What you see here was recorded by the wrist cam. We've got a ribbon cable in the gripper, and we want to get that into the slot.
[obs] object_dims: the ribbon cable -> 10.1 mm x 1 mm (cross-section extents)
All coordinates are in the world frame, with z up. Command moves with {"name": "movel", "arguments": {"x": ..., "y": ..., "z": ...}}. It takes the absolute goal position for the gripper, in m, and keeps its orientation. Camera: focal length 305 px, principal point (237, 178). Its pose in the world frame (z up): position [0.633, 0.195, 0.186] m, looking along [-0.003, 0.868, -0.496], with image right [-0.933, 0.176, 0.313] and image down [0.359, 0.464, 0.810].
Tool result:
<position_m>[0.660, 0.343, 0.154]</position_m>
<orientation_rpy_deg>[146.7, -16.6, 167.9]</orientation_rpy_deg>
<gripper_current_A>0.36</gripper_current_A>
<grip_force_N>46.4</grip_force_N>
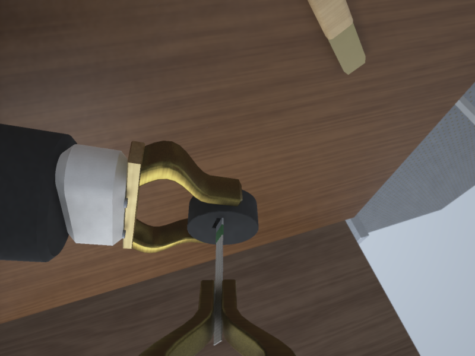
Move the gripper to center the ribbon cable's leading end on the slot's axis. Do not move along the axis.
{"name": "movel", "arguments": {"x": 0.663, "y": 0.346, "z": 0.154}}
